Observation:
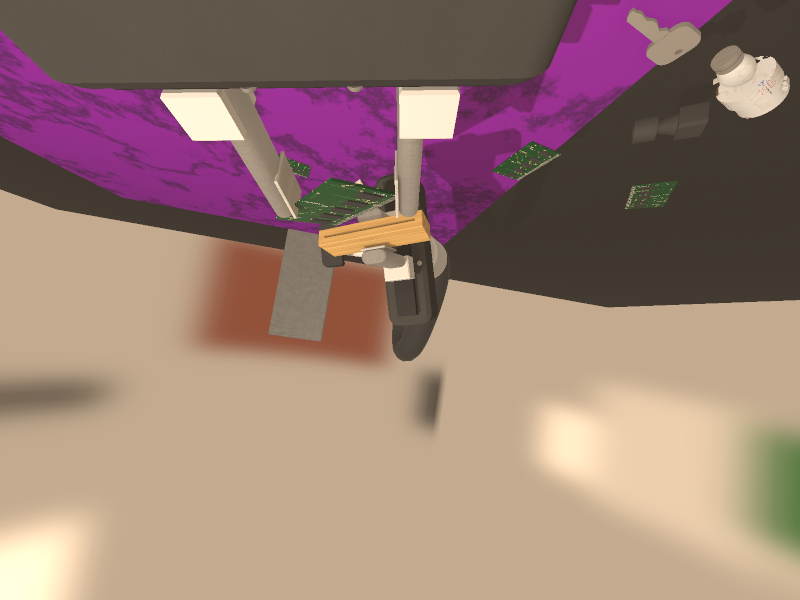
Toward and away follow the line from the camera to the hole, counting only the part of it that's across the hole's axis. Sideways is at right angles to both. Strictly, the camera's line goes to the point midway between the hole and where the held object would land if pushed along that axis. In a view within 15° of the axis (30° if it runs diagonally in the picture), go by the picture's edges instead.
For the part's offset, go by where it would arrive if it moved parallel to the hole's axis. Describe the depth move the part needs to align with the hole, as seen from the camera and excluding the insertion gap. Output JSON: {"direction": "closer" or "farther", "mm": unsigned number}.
{"direction": "farther", "mm": 5.3}
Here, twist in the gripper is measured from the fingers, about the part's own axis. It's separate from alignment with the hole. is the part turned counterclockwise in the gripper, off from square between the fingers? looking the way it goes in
yes
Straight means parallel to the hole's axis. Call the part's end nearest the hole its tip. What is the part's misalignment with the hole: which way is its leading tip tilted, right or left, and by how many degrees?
Right, 32 degrees
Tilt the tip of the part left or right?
Left
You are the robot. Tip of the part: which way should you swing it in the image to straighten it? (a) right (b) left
b
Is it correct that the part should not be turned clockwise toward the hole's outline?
Yes
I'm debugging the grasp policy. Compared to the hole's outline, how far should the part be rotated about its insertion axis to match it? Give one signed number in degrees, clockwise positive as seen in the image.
-6°
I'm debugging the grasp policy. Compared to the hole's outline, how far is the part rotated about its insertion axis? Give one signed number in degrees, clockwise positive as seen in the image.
6°
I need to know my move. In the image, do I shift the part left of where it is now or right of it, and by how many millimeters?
Left of it, 6.3 mm
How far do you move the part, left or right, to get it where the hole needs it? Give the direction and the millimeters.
6.3 mm left
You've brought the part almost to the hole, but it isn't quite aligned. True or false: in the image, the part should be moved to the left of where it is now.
True
